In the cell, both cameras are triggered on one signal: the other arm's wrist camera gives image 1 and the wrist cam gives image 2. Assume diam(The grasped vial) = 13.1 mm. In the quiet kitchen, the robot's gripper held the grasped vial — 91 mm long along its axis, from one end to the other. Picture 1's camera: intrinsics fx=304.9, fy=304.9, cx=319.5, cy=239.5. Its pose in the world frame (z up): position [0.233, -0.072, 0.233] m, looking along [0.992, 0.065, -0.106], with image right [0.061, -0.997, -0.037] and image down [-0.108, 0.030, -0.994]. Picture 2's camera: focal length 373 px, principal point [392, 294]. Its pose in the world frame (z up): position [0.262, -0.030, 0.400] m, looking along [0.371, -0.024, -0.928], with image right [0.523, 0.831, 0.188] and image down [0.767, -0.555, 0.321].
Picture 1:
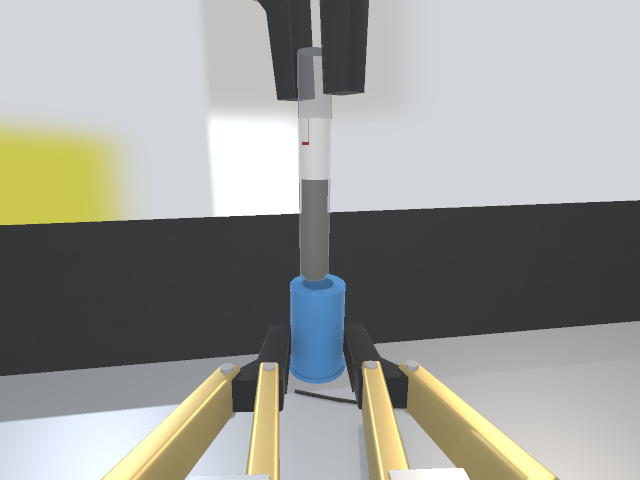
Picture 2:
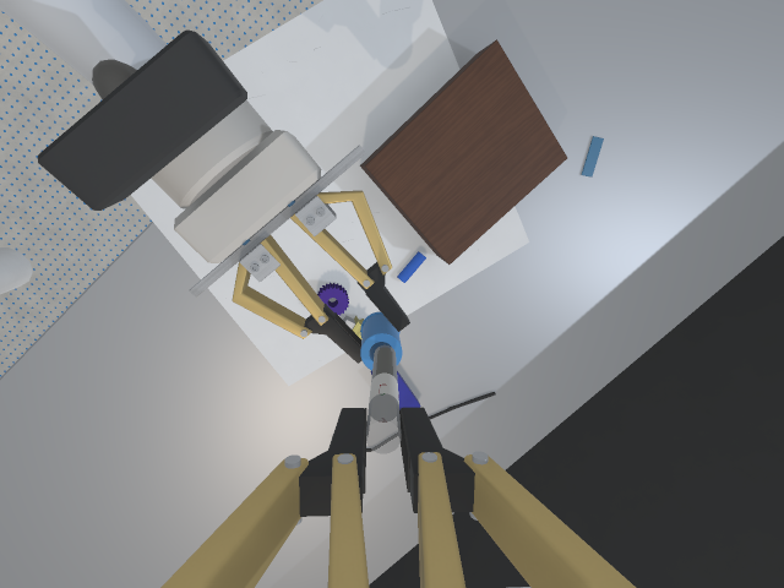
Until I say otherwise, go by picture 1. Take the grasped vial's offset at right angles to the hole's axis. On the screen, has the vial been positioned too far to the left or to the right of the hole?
It has been positioned too far to the left.
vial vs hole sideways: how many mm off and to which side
1.7 mm, left
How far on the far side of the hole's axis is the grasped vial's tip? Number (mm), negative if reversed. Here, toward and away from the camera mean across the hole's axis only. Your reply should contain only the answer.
+1.1
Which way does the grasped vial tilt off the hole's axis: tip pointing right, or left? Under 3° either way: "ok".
ok
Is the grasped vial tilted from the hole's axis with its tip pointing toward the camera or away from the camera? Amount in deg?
away, 4°
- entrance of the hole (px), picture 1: [317, 283]
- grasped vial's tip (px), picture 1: [314, 276]
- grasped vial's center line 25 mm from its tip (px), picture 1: [314, 225]
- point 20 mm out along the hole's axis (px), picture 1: [318, 241]
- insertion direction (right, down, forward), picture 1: [-0.01, 0.96, 0.27]
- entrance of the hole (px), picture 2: [381, 353]
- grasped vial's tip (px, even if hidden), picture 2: [385, 354]
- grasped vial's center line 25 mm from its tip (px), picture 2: [384, 370]
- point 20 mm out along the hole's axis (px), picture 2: [382, 367]
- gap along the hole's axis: 2.7 mm
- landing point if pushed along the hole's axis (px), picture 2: [384, 353]
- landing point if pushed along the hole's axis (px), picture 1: [314, 282]
